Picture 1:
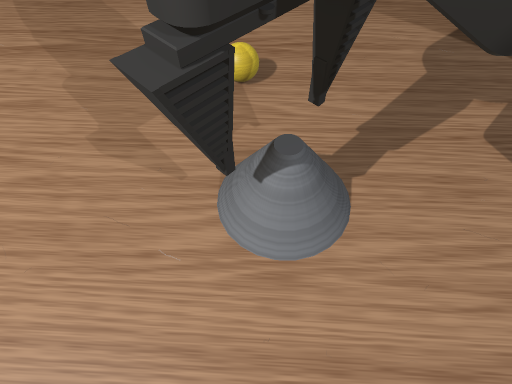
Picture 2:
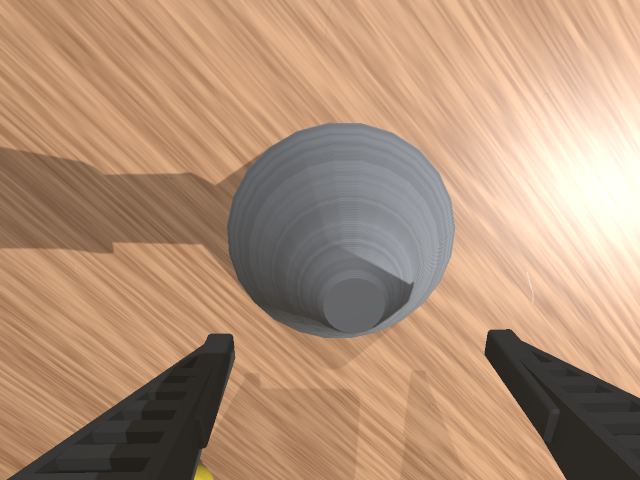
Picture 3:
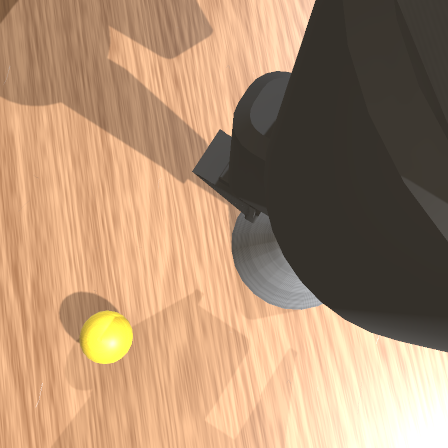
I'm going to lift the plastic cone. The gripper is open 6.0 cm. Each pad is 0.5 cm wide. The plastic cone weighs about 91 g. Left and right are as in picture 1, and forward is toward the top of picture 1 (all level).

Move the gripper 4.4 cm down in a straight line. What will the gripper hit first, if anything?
The plastic cone
